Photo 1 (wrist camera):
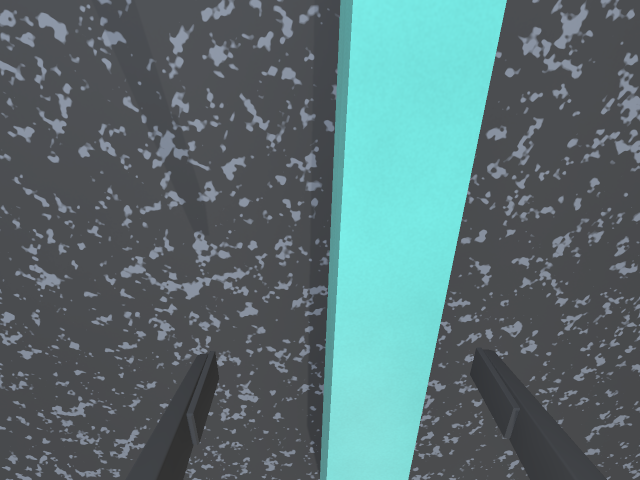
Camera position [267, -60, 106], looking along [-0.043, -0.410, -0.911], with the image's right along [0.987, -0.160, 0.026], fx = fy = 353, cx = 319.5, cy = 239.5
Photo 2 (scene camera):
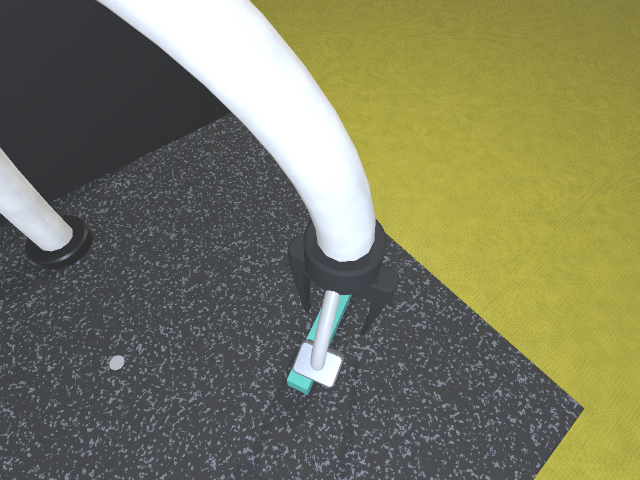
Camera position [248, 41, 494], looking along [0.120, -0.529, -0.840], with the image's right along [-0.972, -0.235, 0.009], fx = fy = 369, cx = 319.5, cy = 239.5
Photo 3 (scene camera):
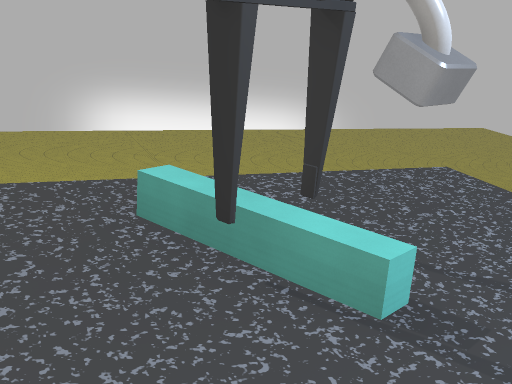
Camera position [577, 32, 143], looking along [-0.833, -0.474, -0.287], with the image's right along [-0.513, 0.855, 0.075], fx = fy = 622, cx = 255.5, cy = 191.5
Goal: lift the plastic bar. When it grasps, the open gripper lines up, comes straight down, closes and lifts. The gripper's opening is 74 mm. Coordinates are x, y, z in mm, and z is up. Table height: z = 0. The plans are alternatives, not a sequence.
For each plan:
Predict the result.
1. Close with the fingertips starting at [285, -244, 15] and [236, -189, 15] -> It swings in the fingers, since they grip too far from its center of mass.
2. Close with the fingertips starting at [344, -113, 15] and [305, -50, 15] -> A finger hits the plastic bar on the way in.
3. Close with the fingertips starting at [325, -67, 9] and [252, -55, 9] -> It's held firmly, and lifts cleanly.
